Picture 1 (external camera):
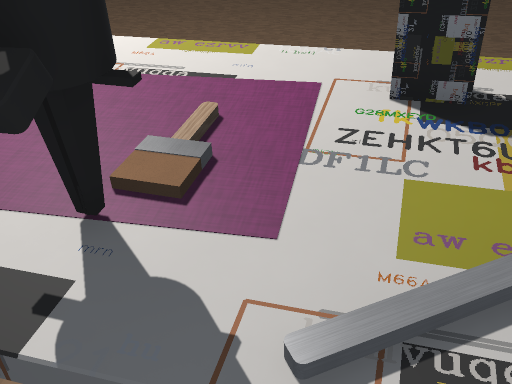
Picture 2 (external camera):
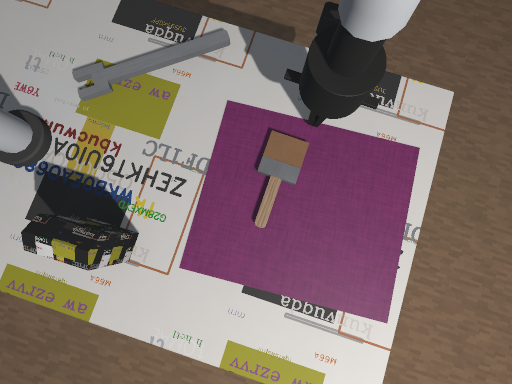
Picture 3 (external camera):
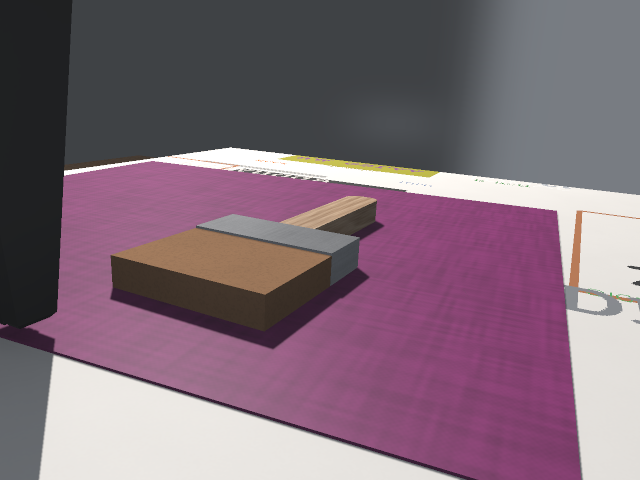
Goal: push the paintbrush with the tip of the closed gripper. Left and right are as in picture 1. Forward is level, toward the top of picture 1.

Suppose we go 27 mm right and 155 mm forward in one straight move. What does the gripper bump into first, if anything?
The paintbrush
